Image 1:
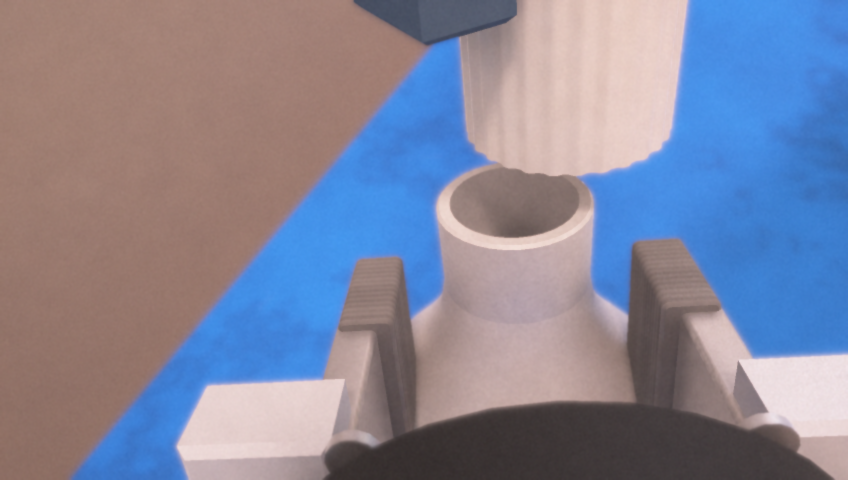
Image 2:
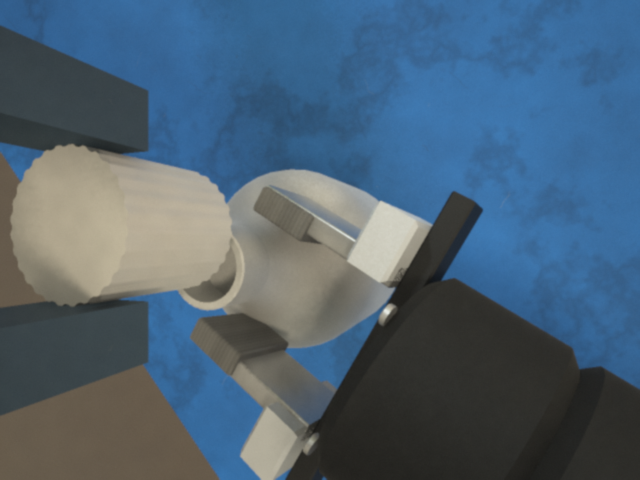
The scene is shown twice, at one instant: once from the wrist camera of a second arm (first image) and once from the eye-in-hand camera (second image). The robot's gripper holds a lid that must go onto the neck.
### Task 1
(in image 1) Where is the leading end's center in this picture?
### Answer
[565, 123]
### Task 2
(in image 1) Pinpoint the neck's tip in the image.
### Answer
[513, 199]
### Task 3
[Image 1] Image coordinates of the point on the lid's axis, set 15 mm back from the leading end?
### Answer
[568, 19]
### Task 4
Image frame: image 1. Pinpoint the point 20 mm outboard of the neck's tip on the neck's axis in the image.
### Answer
[509, 69]
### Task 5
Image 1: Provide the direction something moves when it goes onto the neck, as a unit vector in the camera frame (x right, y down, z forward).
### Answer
[0.11, 0.80, 0.59]
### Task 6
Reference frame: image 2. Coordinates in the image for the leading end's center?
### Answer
[181, 229]
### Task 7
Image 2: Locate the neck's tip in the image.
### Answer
[205, 266]
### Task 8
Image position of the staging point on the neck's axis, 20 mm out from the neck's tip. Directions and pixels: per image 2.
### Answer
[149, 271]
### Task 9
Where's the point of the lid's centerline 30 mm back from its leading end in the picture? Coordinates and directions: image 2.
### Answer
[70, 225]
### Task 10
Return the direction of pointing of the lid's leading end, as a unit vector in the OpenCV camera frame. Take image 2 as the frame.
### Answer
[0.36, 0.00, 0.93]
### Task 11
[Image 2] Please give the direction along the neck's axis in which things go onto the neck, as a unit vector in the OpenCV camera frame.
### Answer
[0.36, 0.00, 0.93]
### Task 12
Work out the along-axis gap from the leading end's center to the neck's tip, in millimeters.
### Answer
8.9 mm
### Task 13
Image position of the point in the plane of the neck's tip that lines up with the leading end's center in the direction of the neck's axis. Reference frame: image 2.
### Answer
[203, 230]
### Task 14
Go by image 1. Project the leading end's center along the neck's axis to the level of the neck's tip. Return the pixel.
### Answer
[564, 176]
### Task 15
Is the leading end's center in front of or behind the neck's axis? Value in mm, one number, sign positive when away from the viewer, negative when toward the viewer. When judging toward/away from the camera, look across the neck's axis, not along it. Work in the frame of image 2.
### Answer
0.2
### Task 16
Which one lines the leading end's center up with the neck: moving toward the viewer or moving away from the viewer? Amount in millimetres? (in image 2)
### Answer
Toward, 0.2 mm
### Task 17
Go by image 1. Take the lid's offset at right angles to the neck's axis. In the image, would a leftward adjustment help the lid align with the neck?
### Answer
Yes
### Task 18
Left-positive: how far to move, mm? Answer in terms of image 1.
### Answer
7.5 mm
